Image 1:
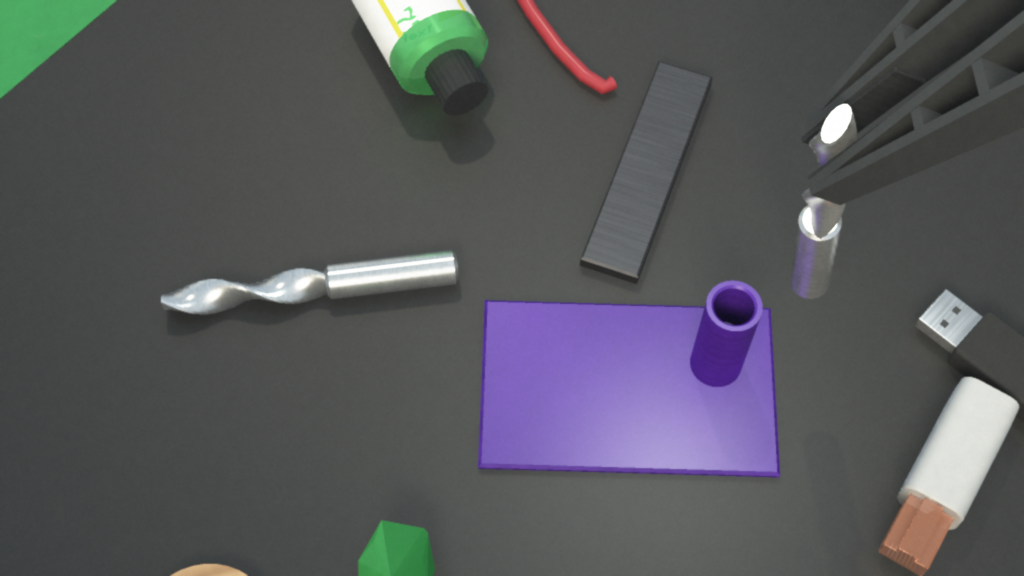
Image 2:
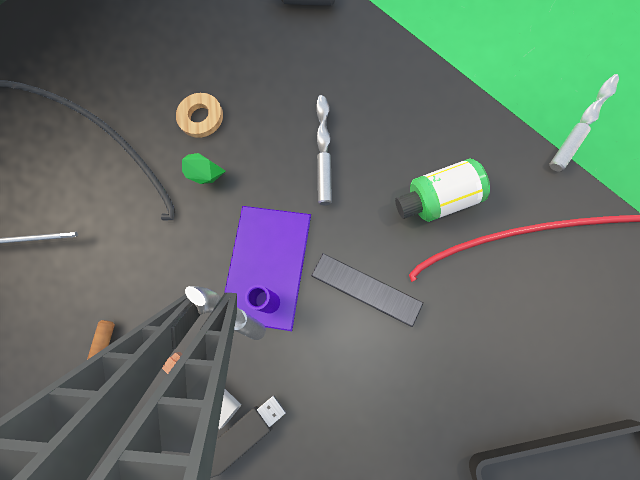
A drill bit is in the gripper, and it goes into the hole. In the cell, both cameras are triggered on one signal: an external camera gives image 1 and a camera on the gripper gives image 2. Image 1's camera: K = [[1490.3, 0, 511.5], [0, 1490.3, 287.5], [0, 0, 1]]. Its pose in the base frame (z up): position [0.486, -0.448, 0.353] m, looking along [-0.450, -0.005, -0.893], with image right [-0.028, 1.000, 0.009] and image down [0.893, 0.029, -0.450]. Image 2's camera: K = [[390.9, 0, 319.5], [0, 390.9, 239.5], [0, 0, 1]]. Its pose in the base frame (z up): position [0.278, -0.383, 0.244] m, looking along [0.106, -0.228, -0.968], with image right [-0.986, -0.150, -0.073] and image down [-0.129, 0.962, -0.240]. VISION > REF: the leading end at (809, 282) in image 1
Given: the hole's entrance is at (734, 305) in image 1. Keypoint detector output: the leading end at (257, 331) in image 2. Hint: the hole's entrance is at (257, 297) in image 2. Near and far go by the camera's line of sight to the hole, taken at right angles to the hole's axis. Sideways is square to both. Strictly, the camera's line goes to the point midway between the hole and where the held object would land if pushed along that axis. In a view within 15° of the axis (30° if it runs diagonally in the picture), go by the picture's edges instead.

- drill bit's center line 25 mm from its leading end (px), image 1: (817, 238)
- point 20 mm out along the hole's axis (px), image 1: (747, 266)
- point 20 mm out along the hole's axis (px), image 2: (247, 293)
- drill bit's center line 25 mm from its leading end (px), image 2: (242, 322)
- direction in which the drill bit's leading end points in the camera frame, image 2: [0.12, 0.37, 0.92]
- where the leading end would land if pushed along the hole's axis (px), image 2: (259, 331)
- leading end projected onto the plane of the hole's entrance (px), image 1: (806, 290)

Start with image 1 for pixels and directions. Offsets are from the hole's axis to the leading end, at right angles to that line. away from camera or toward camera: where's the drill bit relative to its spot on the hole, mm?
away from camera, 10.4 mm

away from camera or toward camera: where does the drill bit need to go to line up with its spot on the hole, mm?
toward camera, 10.4 mm

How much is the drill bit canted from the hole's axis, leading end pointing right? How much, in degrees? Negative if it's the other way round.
+5

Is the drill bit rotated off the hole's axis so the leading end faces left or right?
right

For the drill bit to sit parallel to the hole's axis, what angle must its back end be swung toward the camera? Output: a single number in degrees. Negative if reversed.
-6

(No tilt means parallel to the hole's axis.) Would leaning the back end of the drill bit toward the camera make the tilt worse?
Yes

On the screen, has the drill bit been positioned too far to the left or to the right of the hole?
It has been positioned too far to the right.

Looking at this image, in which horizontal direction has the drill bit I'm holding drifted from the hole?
To the right.

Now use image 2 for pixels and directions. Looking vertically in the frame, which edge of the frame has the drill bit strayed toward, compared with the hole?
The bottom edge

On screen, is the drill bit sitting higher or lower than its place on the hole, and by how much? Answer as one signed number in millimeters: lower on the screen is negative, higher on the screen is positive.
-17.8 mm
